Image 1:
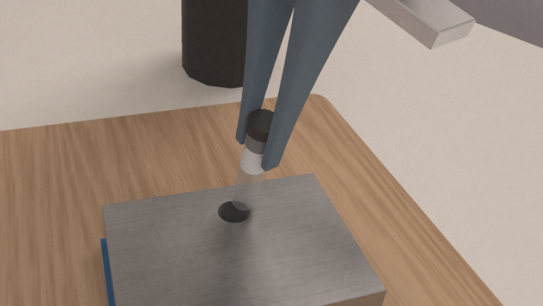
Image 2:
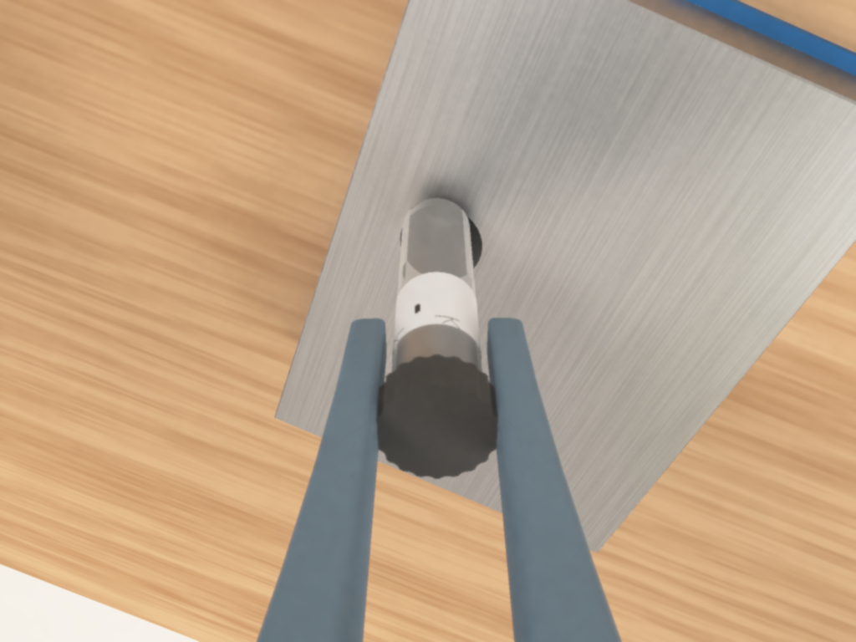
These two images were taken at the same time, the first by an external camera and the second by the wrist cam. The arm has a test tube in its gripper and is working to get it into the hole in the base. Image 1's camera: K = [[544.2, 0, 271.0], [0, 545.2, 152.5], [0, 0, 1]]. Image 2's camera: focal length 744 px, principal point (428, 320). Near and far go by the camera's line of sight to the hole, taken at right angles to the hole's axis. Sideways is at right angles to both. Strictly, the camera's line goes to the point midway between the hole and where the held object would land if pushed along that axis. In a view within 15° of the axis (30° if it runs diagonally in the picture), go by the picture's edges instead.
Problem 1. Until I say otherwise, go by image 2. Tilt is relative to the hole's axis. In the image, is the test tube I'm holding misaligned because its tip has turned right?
No
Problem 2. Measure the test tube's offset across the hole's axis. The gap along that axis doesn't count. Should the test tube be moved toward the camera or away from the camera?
away from the camera
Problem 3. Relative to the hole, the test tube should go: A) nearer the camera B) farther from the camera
B
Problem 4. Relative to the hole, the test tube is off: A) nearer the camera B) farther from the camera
A
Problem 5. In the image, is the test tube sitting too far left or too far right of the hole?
Left
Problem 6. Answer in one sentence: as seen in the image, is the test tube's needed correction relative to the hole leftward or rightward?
Its needed correction is rightward.
